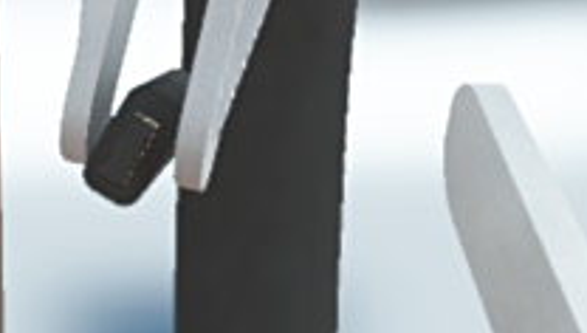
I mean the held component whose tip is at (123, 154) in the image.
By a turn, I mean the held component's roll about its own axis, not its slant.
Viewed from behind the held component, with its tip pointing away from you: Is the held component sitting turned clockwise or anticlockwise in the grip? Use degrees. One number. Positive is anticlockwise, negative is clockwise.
20
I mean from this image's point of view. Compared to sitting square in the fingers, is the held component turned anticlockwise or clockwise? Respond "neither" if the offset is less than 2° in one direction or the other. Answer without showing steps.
clockwise
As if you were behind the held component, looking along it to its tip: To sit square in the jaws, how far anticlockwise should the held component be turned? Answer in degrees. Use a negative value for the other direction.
-20
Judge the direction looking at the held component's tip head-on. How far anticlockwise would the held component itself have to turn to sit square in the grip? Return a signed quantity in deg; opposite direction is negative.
20
